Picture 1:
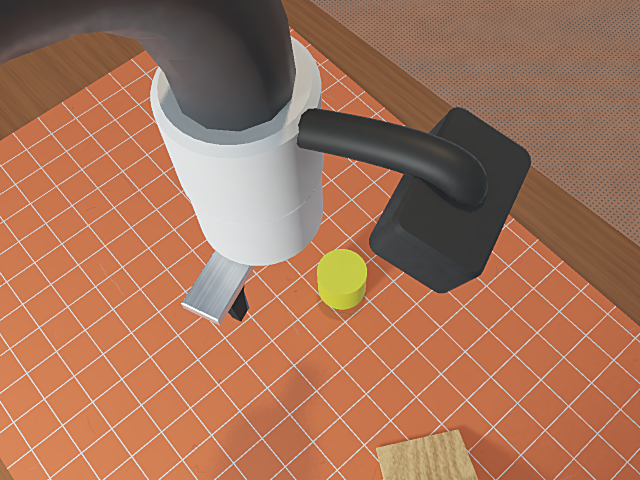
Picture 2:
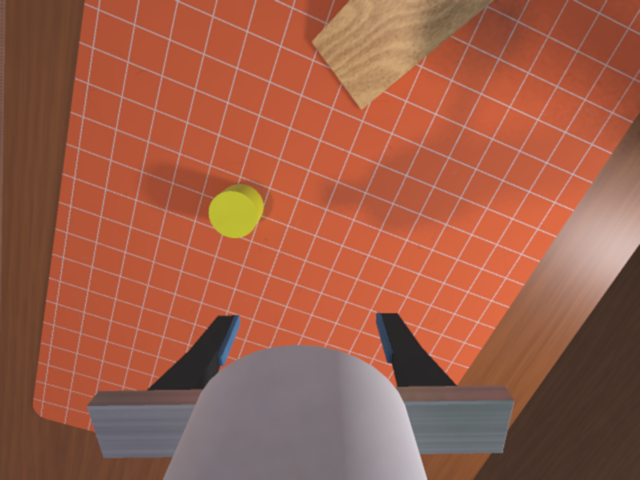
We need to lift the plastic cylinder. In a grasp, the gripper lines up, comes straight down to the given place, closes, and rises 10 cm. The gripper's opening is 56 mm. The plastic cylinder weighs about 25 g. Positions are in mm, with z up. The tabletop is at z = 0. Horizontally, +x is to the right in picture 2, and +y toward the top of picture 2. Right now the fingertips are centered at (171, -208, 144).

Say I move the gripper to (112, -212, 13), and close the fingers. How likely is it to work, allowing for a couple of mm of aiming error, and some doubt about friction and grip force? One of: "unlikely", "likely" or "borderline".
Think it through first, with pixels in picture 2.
Open fingertips: (203, 230) and (274, 229)
Their height above the table: 13 mm
Way in: clear.
The fingers overlap it by 15 mm from their tips.
They only catch its edge, so the first finger pushes it aside.
Answer: unlikely

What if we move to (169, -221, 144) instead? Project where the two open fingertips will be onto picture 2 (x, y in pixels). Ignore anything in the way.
(237, 345) and (368, 343)

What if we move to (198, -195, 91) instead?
(308, 245) and (410, 243)
